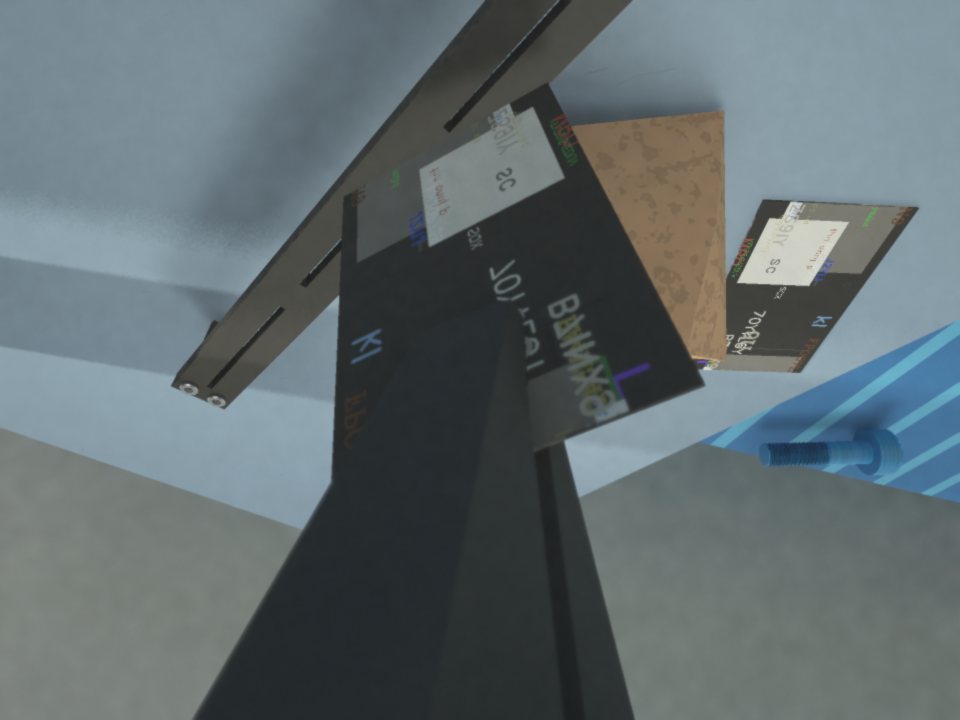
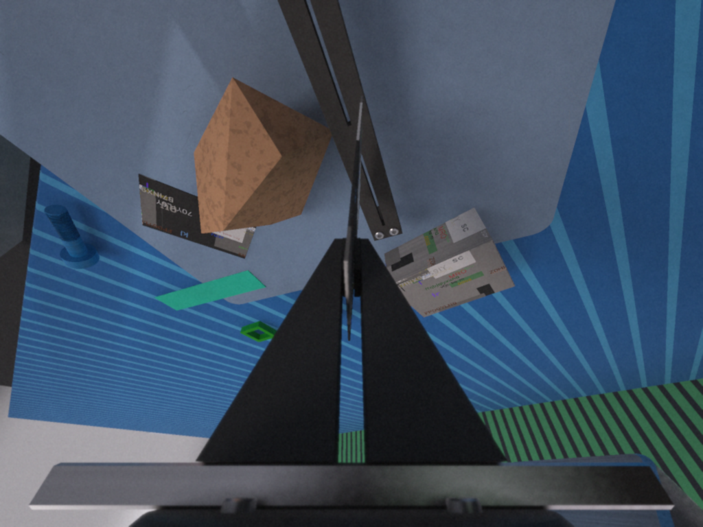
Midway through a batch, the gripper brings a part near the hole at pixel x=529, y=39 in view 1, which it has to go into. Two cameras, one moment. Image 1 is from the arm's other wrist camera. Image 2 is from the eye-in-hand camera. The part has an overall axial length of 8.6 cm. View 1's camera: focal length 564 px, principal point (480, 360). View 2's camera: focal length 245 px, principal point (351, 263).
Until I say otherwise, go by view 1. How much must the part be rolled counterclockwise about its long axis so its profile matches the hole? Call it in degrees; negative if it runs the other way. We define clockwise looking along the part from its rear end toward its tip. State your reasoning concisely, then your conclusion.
Across its tip, its midline runs from (349, 195) to (542, 86)
Matched to the hole, that would run from (375, 218) to (520, 52)
So it's rolled about 20° clockwise
So: +20
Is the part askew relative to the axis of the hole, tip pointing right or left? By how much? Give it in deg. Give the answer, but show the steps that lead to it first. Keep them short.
Tip at (441, 143)
50 mm back along its center line: (467, 284)
If it were straight, that would be at (427, 284)
The difference has a component of 39.5 px right
At about 5.81 px/mm, that's 39.5 / 5.81 = 6.8 mm
Its rear end leans asin(6.8 / 50) = 8° that way, so its tip points left
So: Left, 8°
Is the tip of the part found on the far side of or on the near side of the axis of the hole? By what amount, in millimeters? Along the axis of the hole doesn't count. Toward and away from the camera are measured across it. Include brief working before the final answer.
View 1: tip at (441, 143), hole at (529, 39)
View 2: tip at (360, 155), hole at (372, 192)
Let g be the gap along the axis, d the offset away from view 1's camera, and s the offset to the right in view 1
s ≈ -20.0 mm
In view 1 it looks 16.0 mm out along the axis: 0.32 g + 0.92 d + 0.21 s = 16.0
In view 2 it looks -18.6 mm out along the axis: 0.53 g - 0.48 d + 0.7 s = -18.6
Solving: g = 8.5 mm, d = 19.0 mm
So: Far side, 19.0 mm
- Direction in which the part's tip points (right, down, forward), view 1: [-0.14, -0.74, 0.66]
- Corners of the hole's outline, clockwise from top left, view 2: (356, 150), (359, 148), (385, 224), (382, 225)
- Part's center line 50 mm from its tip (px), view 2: (354, 227)
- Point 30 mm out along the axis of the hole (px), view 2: (375, 223)
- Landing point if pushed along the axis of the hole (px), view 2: (360, 148)
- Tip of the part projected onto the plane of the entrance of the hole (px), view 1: (442, 126)
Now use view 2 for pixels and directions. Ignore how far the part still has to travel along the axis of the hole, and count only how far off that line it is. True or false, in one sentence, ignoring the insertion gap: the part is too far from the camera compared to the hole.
False, it is not too far from the camera.
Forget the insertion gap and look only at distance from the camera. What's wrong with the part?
Too close to the camera.
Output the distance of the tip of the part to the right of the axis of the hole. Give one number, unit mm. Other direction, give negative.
-5.0
